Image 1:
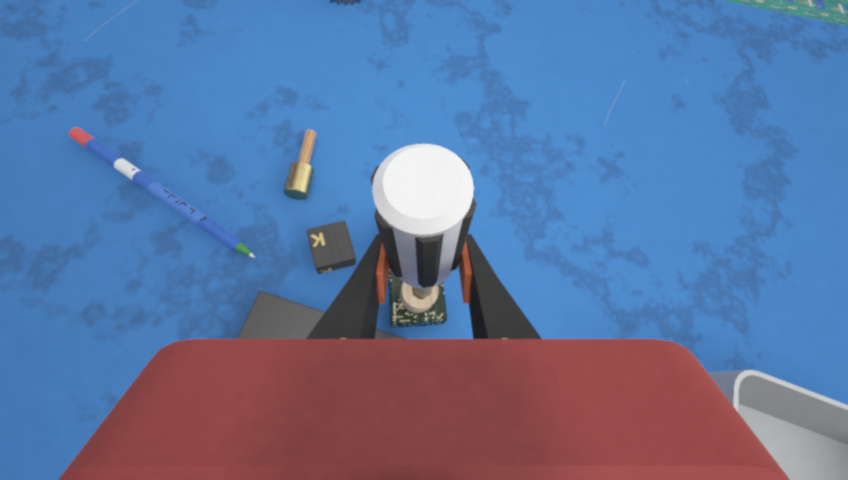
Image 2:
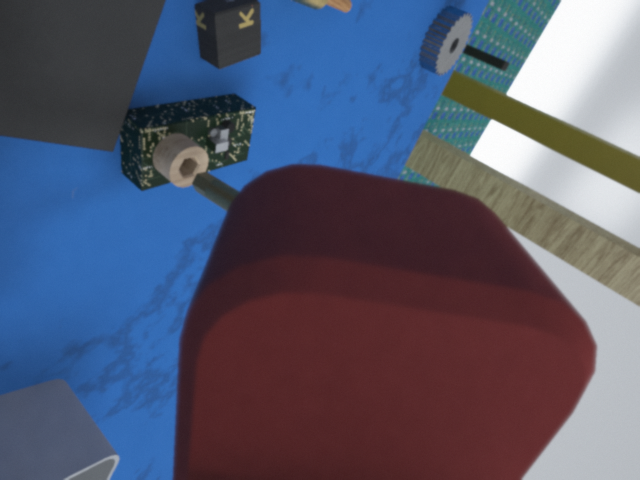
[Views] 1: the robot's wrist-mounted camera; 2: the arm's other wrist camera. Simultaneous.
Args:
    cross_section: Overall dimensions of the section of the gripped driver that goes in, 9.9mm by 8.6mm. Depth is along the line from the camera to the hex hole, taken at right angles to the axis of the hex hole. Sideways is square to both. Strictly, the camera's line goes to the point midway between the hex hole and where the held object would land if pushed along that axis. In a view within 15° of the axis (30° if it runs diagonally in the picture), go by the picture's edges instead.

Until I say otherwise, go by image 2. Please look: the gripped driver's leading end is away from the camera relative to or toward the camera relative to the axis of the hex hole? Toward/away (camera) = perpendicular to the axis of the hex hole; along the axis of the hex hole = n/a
toward
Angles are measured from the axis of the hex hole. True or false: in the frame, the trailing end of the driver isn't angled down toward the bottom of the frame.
True
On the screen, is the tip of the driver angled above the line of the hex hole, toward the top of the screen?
No
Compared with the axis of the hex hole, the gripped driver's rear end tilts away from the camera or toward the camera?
toward
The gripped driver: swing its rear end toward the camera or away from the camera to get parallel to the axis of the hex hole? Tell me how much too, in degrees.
away, 6 degrees
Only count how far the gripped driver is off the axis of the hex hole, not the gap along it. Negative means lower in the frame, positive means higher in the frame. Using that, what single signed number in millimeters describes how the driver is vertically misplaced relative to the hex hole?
-1.7 mm
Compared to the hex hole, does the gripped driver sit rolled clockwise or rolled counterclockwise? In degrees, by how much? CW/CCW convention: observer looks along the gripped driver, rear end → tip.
clockwise, 5 degrees
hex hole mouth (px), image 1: (420, 290)
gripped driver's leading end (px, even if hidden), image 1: (423, 289)
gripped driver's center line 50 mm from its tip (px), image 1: (423, 263)
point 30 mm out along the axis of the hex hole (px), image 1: (428, 275)
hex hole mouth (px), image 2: (189, 167)
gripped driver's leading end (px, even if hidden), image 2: (200, 180)
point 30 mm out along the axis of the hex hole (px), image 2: (232, 201)
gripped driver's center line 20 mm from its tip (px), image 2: (229, 199)
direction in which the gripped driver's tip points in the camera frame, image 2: [-0.75, -0.45, 0.48]
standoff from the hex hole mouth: 11.0 mm
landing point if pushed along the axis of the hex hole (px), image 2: (185, 168)
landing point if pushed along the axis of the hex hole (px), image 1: (420, 294)
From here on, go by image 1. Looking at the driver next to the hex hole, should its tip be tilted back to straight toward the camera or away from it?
Its tip should be tilted back toward the camera.
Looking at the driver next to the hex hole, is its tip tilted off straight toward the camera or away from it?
Its tip is tilted off away from the camera.
